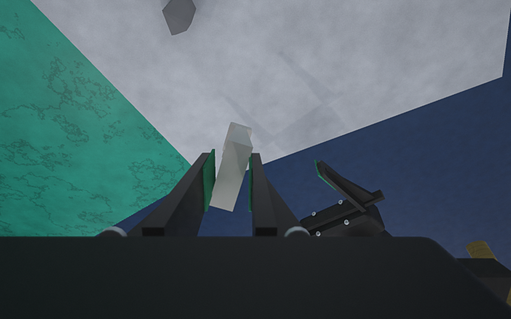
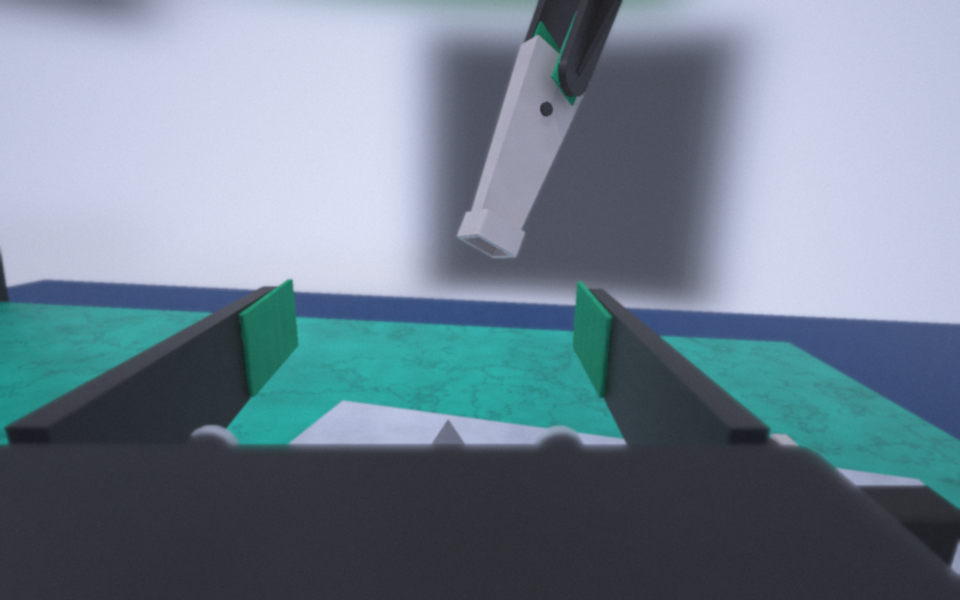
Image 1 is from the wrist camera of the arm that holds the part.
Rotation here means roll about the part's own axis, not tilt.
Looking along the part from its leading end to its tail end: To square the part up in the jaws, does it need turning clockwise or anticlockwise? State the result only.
clockwise
